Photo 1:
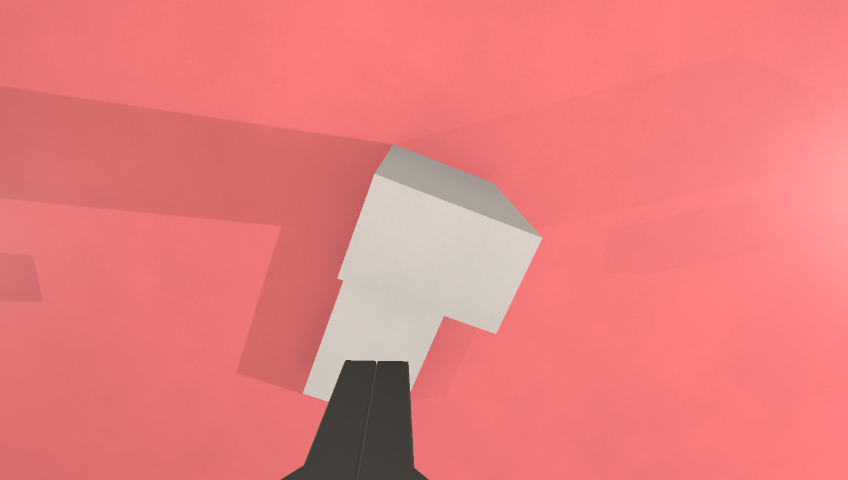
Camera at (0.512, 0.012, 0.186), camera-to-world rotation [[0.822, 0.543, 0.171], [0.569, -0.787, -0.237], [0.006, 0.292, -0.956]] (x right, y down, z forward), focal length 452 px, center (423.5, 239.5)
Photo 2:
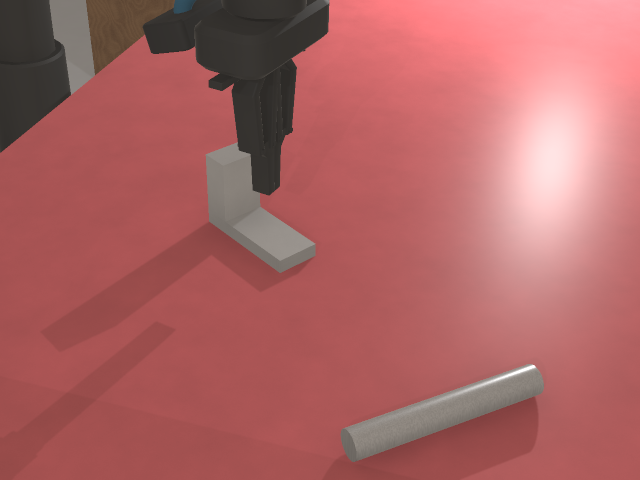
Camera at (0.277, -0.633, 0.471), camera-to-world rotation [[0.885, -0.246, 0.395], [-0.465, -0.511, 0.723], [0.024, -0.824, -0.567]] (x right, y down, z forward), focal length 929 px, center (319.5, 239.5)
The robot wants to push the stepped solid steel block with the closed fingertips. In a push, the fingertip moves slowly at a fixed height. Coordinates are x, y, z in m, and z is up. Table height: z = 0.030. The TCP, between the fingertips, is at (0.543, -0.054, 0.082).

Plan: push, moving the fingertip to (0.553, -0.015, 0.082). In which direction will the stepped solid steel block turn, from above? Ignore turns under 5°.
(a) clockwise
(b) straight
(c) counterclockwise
c

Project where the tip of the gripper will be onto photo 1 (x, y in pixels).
(496, 295)

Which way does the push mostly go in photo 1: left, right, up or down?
right

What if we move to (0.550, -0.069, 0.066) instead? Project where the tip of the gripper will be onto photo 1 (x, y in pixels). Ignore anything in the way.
(372, 399)

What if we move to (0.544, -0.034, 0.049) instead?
(421, 280)

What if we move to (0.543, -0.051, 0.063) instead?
(388, 341)

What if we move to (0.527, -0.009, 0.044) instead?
(423, 188)

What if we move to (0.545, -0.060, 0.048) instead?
(382, 339)

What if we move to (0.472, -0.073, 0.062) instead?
(140, 271)
